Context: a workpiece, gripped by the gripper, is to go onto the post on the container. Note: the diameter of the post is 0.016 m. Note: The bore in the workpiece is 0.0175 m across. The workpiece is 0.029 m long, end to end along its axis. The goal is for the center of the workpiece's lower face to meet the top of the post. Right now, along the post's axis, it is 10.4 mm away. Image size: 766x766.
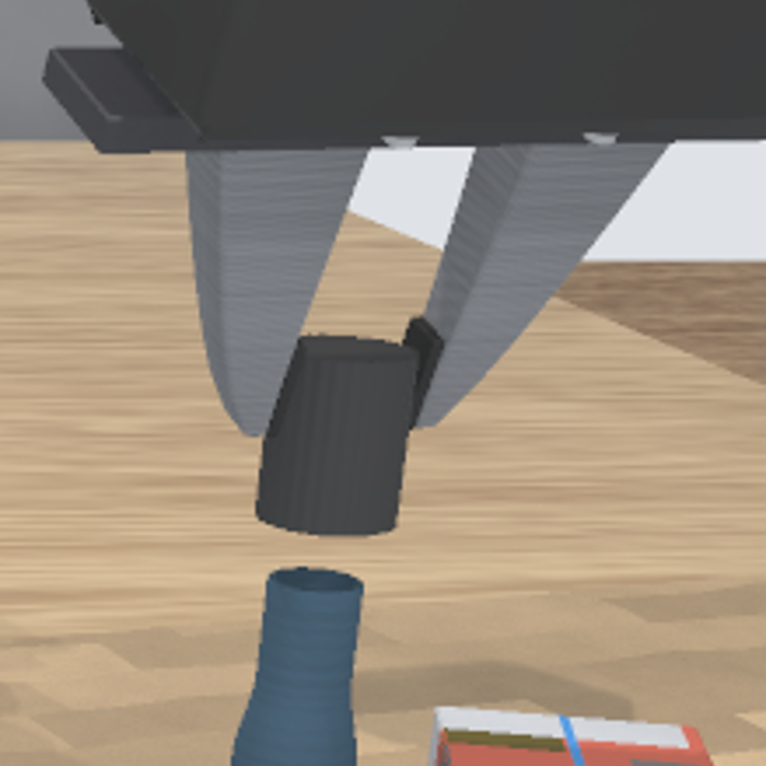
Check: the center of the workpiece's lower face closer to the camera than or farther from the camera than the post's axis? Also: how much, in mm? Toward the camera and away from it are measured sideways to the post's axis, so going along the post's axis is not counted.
Unclear from this view: probably between 8.0 mm closer and 2.0 mm farther. A closer look or another angle would help.

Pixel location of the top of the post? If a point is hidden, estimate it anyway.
(315, 579)

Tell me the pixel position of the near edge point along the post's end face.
(314, 592)

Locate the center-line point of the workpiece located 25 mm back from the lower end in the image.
(343, 370)

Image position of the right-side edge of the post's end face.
(364, 584)

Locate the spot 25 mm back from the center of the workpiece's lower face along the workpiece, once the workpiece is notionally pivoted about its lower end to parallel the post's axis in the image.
(343, 370)

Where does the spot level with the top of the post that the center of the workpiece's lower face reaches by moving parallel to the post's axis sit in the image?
(317, 579)
